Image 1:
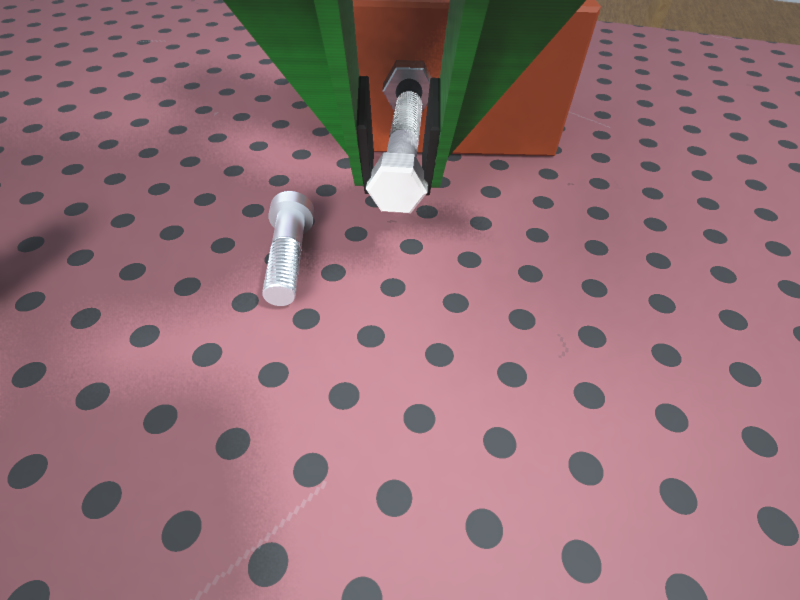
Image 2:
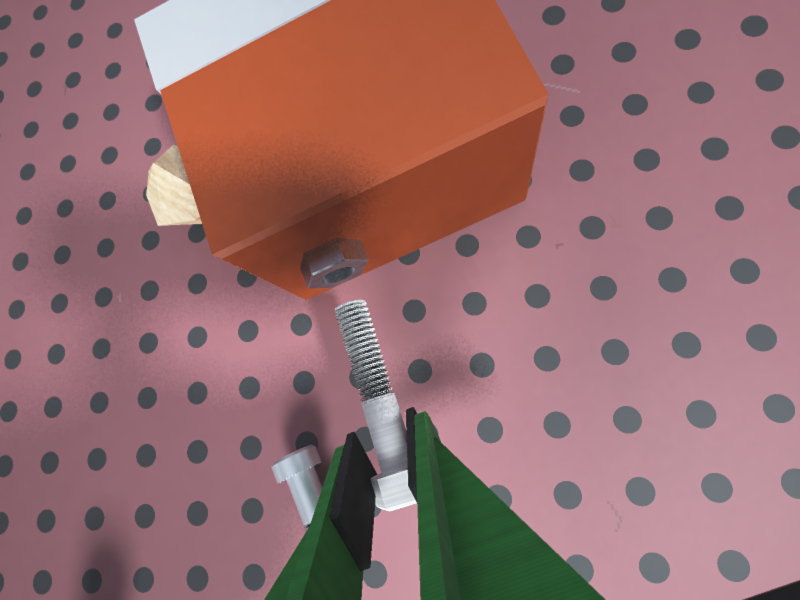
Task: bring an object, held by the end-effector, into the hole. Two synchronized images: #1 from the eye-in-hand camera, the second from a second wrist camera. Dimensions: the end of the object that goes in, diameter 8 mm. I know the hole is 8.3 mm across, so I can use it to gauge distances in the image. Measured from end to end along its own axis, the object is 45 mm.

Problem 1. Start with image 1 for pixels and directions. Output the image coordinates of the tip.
(409, 104)

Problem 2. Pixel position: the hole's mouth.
(409, 92)

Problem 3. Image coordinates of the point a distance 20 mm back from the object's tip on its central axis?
(404, 138)

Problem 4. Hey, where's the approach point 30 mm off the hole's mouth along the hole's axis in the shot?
(409, 143)

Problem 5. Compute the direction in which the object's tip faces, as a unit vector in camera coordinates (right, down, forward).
[0.08, -0.75, 0.66]

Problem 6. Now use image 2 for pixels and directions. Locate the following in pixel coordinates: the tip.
(349, 305)

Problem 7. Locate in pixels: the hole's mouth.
(338, 275)

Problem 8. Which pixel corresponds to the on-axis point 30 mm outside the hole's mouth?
(384, 393)

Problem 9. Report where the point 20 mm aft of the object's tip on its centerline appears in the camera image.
(374, 387)

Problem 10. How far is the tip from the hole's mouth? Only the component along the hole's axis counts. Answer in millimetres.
8.1 mm

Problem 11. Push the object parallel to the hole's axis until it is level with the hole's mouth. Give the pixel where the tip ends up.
(338, 275)

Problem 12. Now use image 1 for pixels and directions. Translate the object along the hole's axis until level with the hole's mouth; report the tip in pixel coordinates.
(409, 92)

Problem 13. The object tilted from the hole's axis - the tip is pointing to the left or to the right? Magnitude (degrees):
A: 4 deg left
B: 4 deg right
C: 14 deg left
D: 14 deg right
B

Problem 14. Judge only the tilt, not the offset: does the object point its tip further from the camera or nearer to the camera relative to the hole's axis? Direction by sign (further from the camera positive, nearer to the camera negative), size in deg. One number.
0

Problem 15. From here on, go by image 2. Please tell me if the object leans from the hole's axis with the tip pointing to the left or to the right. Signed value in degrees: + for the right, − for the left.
4

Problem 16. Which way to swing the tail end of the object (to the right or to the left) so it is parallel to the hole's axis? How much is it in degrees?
4 deg right
